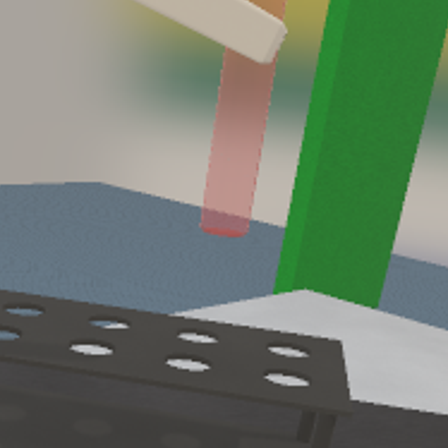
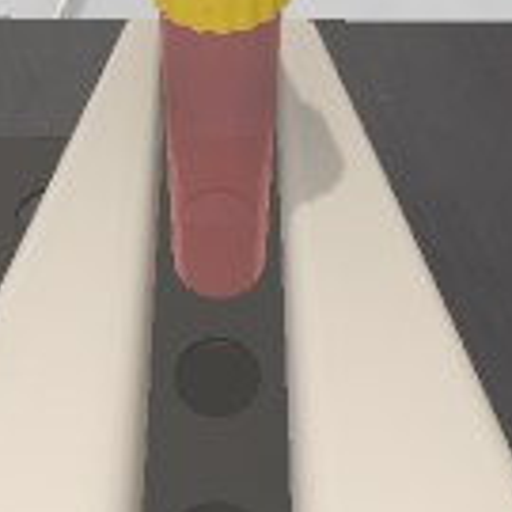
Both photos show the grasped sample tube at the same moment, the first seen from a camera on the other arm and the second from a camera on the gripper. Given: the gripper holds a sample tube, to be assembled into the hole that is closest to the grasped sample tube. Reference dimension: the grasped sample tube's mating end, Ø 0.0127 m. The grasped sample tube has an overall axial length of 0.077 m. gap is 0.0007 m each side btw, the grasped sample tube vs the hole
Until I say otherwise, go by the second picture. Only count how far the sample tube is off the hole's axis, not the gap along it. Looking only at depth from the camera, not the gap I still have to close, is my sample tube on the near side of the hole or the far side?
It's on the far side.

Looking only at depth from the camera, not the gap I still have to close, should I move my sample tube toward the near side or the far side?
Toward the near side.
